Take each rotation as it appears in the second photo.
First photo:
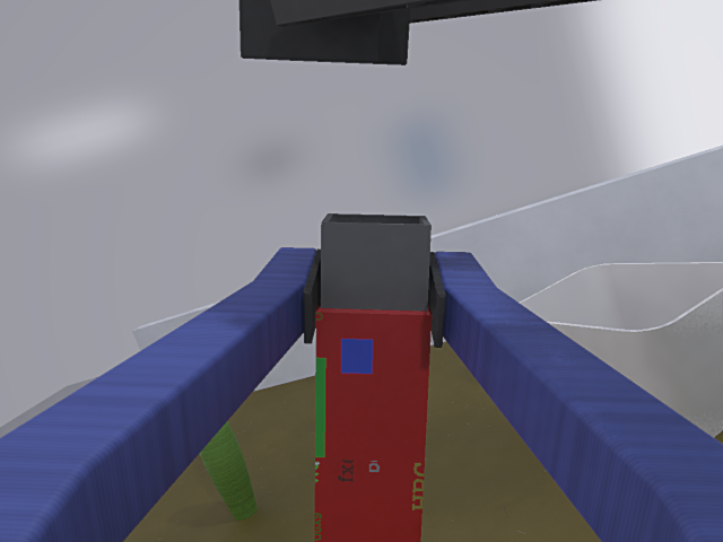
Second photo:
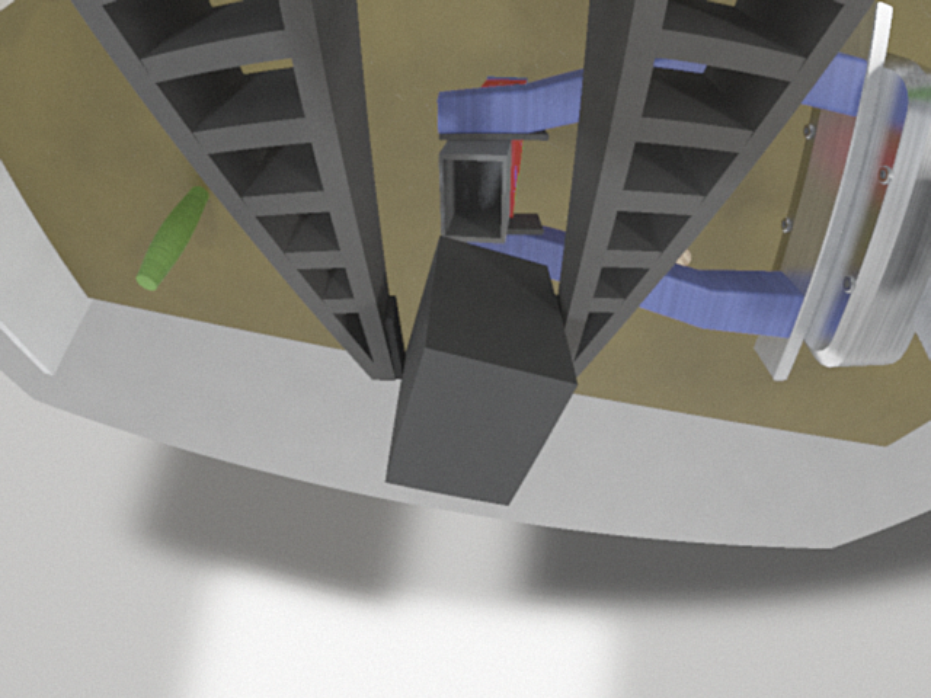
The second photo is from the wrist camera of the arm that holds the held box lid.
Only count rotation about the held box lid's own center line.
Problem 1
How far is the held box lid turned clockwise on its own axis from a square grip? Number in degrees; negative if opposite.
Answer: 17.2
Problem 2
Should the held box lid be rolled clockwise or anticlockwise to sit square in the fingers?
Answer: Anticlockwise
